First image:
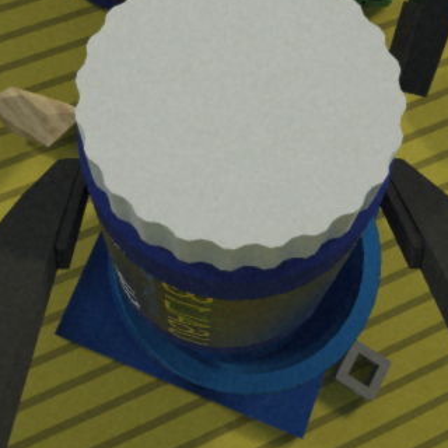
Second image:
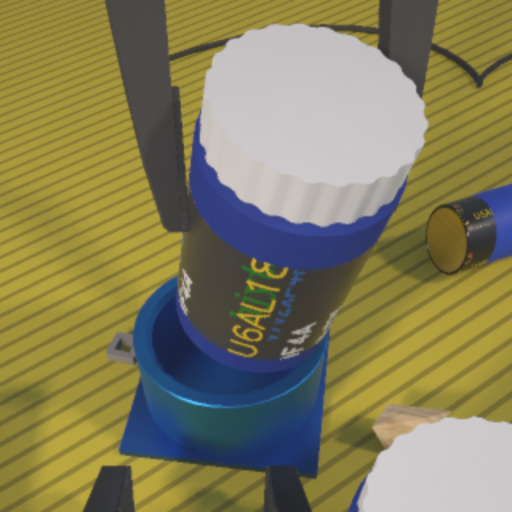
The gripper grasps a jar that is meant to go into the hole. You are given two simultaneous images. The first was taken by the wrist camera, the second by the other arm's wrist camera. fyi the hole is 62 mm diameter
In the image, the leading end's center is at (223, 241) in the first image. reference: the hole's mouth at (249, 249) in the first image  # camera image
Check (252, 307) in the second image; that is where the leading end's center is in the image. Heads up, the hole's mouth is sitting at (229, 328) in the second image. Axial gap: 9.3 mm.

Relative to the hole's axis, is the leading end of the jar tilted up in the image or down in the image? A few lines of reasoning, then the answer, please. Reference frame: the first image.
Leading end at (223, 241)
50 mm back along its center line: (231, 166)
If it were straight, that would be at (265, 213)
The difference has a component of 47.1 px up in the image
At about 4.82 px/mm, that's 47.1 / 4.82 = 9.8 mm
Its back end leans asin(9.8 / 50) = 11° that way, so its leading end points down in the image
So: down
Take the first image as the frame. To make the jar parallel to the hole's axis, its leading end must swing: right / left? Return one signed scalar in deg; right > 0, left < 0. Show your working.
Leading end at (223, 241)
50 mm back along its center line: (231, 166)
If it were straight, that would be at (265, 213)
The difference has a component of 31.7 px left
At about 4.8 px/mm, that's 31.7 / 4.8 = 6.6 mm
Its back end leans asin(6.6 / 50) = 8° that way, so its leading end points right
So: -8
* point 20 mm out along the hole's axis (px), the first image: (266, 241)
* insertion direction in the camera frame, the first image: [-0.14, 0.26, 0.96]
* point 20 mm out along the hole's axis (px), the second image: (228, 288)
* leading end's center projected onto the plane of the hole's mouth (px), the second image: (252, 325)
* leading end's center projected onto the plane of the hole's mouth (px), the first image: (217, 245)
